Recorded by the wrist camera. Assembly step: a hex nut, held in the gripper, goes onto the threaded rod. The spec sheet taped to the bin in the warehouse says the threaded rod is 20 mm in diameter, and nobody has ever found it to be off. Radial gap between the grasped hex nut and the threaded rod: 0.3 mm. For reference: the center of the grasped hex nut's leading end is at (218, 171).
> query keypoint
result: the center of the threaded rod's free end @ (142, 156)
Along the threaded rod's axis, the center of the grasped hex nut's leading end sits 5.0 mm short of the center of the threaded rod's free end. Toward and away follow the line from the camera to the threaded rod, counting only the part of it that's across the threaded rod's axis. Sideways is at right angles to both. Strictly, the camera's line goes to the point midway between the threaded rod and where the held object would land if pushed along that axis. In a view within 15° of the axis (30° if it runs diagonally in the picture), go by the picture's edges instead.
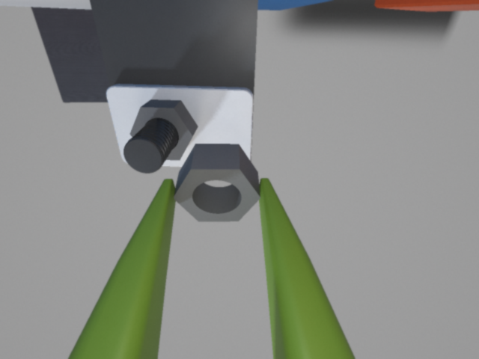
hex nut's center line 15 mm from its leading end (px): (217, 194)
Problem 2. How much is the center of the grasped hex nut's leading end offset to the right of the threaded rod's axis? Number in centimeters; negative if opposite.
3.4
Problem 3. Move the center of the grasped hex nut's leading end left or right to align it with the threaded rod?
left
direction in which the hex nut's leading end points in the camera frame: [-0.02, -0.68, 0.73]
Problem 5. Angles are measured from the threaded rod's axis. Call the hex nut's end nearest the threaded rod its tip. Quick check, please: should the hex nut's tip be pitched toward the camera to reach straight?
No
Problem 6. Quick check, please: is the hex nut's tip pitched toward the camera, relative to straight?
Yes
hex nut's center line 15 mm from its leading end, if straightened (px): (214, 189)
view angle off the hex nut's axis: 41°
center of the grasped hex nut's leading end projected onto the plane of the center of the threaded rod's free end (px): (219, 166)
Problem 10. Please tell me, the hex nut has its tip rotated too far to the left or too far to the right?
Too far to the left.
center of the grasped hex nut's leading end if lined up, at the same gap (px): (138, 161)
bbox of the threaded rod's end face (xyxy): [124, 139, 161, 173]
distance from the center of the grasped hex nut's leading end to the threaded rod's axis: 3.8 cm
